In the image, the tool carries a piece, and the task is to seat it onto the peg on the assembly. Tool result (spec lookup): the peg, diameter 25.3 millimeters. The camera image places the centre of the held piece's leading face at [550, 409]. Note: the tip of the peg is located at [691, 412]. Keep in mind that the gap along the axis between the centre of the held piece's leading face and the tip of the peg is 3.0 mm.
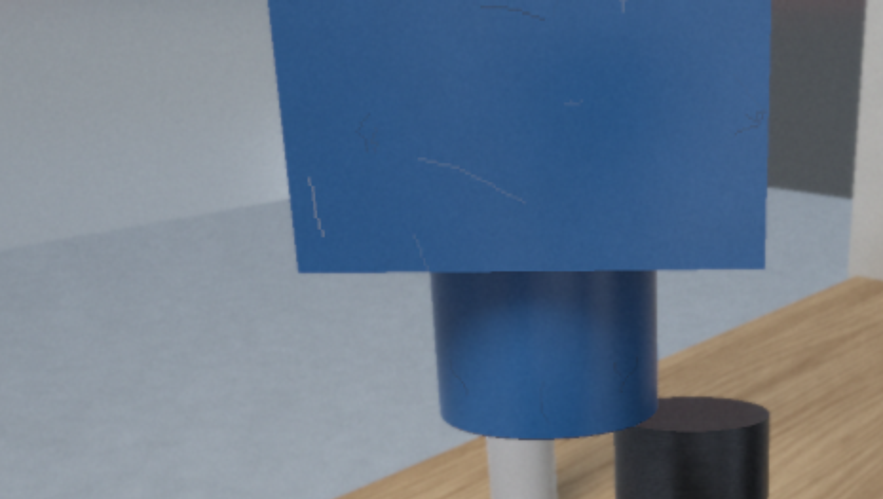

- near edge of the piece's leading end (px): [543, 440]
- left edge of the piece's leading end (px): [441, 410]
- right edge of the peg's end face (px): [769, 411]
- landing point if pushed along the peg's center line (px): [551, 428]
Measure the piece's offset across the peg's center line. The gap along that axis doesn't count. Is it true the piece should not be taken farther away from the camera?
No
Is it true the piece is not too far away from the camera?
Yes
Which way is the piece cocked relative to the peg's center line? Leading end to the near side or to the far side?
far side
